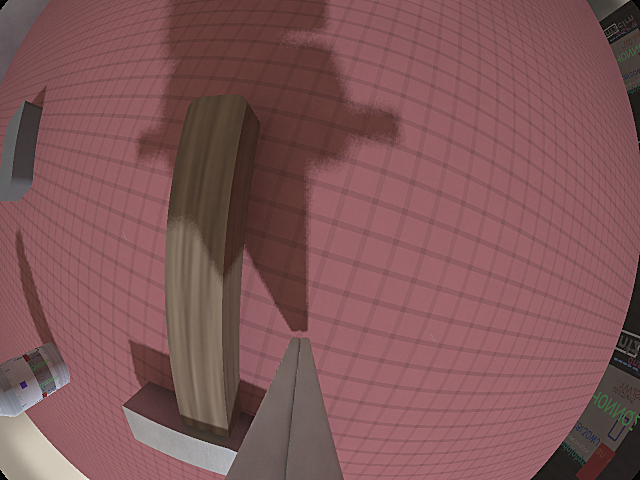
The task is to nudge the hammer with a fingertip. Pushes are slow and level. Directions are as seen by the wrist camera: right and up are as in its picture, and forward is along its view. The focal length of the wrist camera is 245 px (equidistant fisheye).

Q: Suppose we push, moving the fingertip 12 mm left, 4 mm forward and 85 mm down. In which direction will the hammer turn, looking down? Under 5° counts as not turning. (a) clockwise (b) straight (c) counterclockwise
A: a
